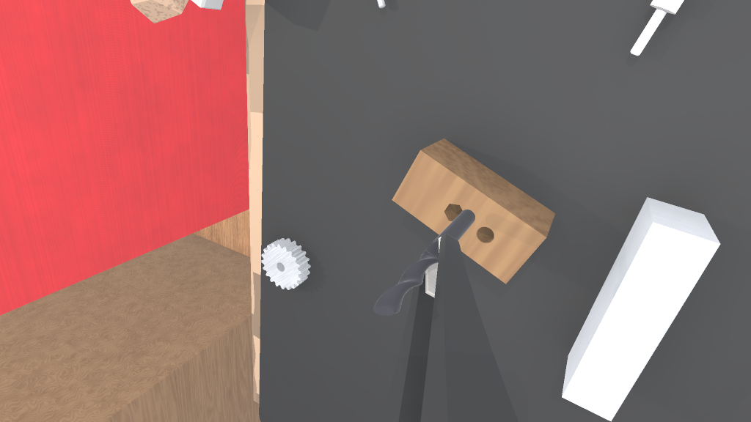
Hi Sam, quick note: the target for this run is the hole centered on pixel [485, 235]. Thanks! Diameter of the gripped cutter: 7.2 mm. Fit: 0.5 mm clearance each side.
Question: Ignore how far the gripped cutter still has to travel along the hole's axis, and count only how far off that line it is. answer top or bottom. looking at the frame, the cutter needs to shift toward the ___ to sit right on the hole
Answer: bottom

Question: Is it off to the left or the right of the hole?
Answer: left
